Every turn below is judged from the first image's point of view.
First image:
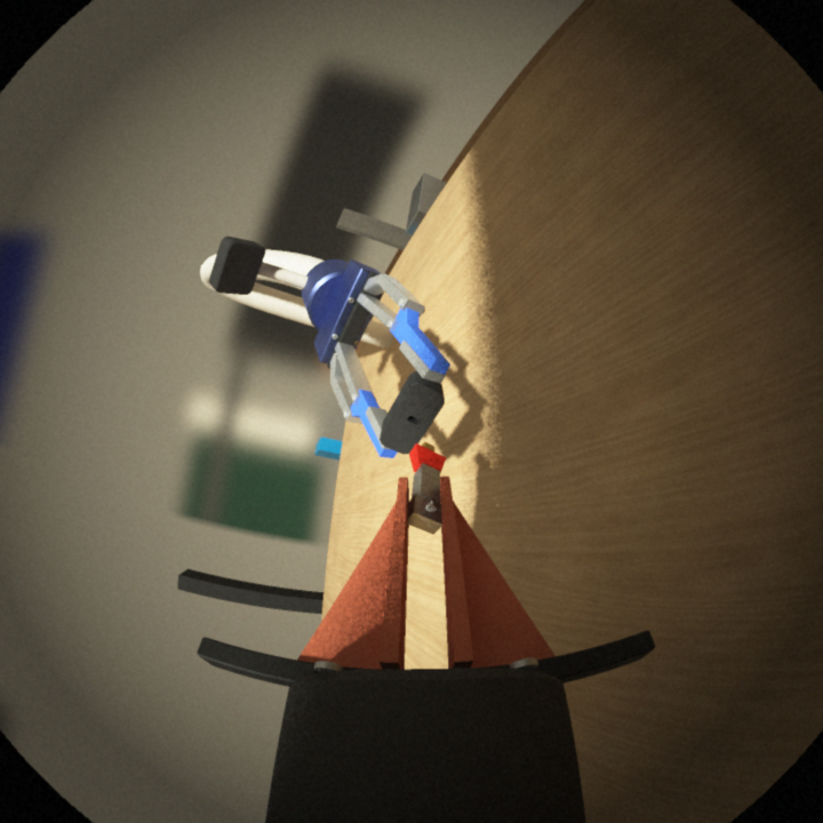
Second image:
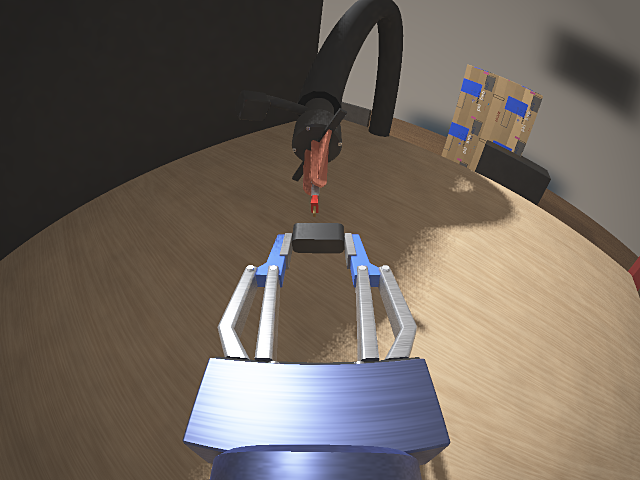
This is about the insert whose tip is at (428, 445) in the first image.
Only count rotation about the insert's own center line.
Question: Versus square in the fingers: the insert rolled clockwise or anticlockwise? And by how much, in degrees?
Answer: 31° clockwise
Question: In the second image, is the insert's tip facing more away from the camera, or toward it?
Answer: Toward
